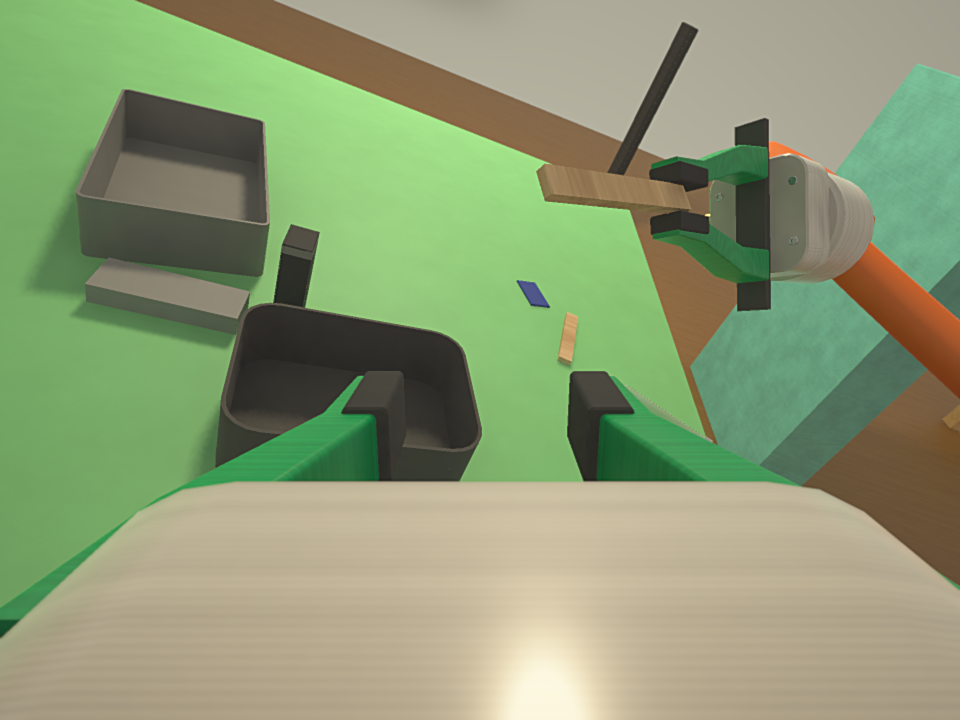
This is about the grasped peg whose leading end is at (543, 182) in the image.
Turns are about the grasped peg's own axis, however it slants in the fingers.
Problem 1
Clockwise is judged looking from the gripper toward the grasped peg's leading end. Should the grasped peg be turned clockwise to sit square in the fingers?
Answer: no
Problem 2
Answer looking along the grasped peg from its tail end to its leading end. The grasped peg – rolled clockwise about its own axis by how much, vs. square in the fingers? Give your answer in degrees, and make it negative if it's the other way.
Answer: 18
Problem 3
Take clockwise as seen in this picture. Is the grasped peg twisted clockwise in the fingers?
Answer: no
